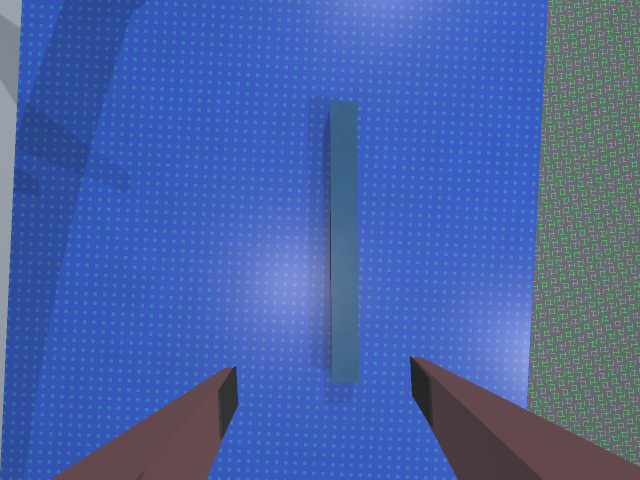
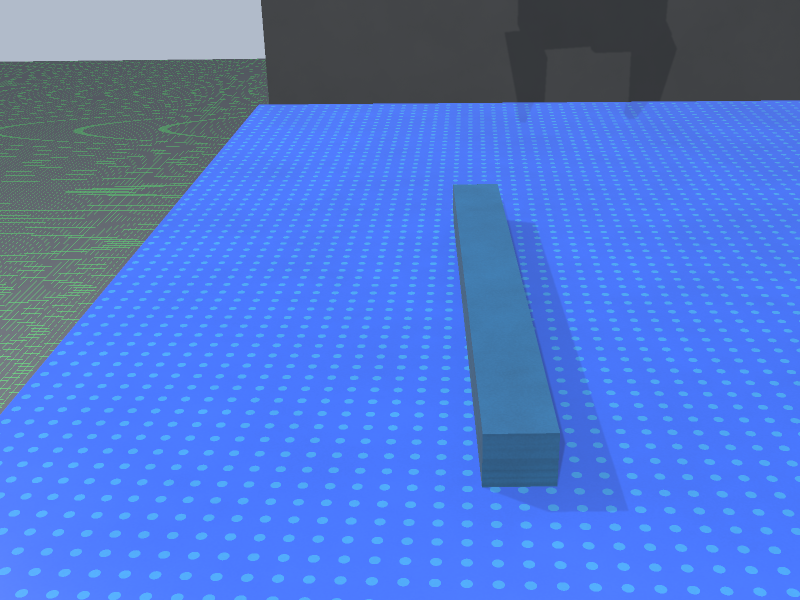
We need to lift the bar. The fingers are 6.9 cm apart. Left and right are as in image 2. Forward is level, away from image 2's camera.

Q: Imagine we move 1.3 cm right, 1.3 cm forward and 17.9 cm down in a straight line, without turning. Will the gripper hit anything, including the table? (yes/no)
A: yes
